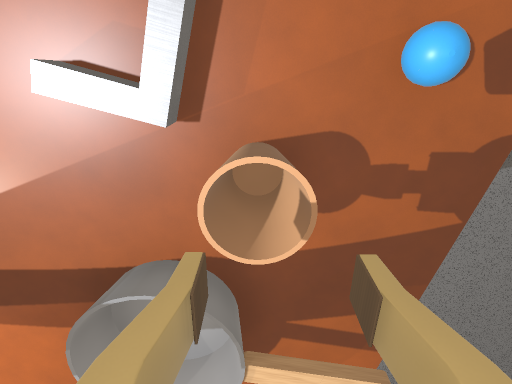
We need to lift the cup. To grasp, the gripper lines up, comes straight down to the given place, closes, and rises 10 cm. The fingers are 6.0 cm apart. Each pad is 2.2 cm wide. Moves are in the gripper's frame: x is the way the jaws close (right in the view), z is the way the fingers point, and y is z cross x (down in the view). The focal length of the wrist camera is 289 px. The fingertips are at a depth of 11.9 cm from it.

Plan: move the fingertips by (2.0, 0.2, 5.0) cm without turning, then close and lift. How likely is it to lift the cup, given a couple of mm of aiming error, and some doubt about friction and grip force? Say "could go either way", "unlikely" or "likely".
unlikely

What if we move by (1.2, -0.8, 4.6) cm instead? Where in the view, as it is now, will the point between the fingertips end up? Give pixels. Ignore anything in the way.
(296, 209)

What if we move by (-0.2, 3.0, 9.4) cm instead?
(266, 226)
